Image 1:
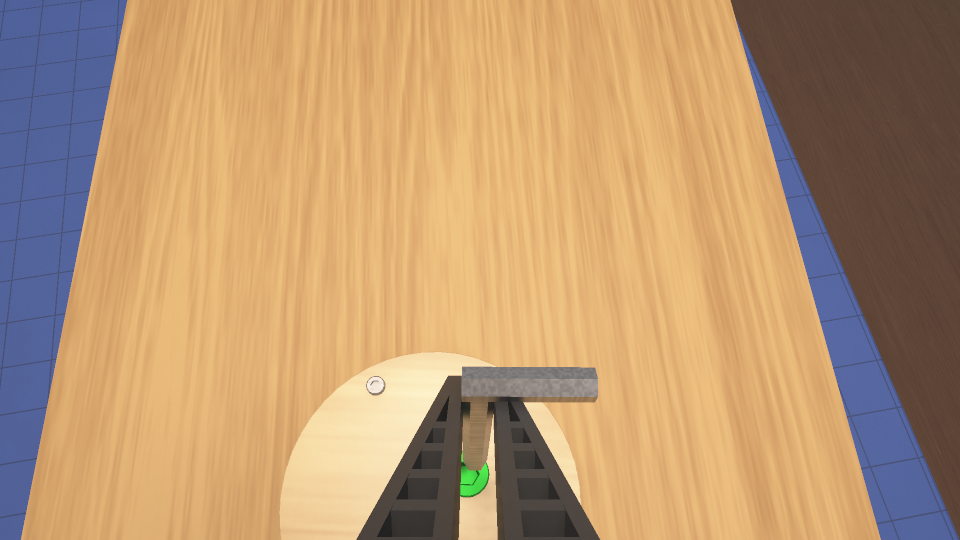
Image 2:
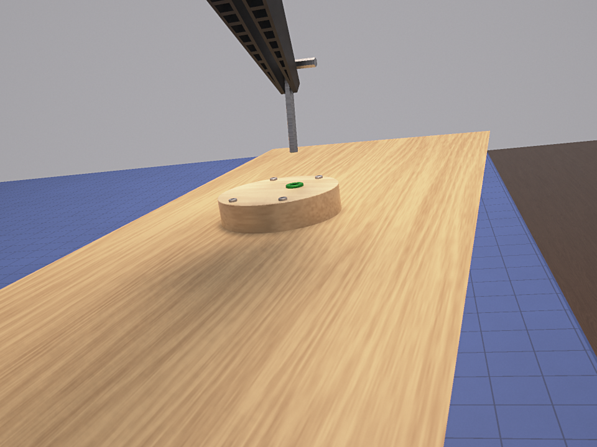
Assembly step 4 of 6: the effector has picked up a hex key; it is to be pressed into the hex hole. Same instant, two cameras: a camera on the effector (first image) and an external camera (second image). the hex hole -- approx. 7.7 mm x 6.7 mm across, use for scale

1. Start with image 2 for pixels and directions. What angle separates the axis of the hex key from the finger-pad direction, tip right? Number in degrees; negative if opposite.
-1.1
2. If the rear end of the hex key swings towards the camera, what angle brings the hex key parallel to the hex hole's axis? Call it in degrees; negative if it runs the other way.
4.8
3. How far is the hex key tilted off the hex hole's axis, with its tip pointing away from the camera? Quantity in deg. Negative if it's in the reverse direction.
-4.8
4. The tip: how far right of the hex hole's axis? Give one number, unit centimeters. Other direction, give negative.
0.30
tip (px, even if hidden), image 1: [474, 459]
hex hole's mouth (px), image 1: [466, 473]
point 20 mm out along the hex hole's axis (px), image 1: [465, 466]
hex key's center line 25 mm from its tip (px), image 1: [476, 438]
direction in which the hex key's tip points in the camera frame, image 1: [-0.02, 0.49, 0.87]
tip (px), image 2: [293, 152]
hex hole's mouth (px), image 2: [294, 184]
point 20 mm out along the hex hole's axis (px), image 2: [291, 159]
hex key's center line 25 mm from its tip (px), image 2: [291, 121]
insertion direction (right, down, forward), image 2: [0.13, 0.96, 0.26]
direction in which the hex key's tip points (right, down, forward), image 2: [0.08, 0.98, 0.18]
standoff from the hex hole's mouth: 2.57 cm
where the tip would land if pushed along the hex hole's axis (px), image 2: [298, 183]
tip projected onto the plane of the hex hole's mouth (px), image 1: [475, 469]
